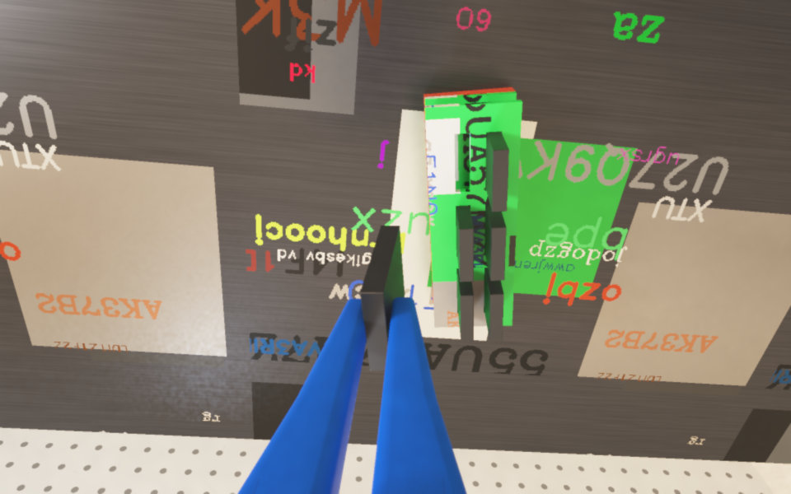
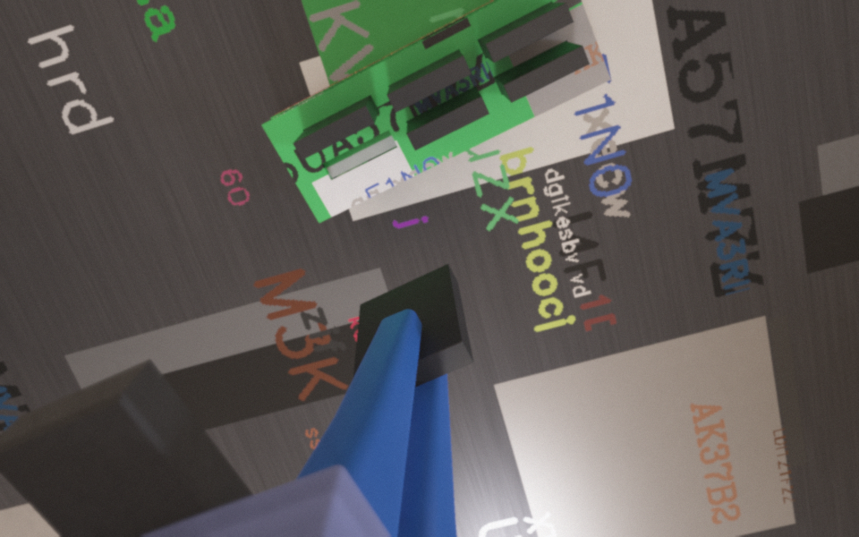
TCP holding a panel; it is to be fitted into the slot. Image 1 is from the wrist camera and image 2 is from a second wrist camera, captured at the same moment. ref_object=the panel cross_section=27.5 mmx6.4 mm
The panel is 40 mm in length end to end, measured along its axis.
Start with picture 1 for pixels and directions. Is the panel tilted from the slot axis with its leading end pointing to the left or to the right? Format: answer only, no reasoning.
right

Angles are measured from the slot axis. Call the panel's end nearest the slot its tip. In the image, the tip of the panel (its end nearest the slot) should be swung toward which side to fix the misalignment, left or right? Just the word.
left

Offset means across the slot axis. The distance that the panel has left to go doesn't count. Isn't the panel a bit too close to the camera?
No

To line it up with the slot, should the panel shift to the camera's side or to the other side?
the camera's side

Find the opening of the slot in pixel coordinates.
(462, 163)

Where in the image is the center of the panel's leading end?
(393, 260)

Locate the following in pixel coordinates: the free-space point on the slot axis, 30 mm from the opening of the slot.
(467, 189)

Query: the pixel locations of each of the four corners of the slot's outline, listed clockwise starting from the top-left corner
(454, 133), (470, 133), (470, 191), (455, 192)

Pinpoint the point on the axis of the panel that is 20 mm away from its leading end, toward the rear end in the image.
(385, 293)

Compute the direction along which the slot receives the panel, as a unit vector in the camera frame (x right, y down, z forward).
[0.05, -0.49, 0.87]

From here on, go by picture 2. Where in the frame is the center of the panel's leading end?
(408, 292)

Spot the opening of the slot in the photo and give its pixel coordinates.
(359, 155)

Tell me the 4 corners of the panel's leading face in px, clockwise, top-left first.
(360, 304), (448, 263), (457, 281), (370, 321)

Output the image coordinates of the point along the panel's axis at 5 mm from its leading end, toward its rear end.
(409, 301)

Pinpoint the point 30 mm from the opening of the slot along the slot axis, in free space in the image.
(352, 175)

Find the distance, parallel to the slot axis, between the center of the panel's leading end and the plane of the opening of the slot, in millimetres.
74.0 mm

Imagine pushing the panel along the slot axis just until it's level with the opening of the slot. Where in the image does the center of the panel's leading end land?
(410, 213)

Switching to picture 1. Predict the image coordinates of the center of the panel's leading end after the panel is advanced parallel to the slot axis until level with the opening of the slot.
(401, 180)

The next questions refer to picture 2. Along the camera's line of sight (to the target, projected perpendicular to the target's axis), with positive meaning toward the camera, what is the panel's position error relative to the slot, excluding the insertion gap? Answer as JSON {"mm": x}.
{"mm": -19.0}

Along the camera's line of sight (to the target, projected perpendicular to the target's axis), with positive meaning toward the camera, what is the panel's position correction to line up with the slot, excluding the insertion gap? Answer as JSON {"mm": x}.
{"mm": 19.0}
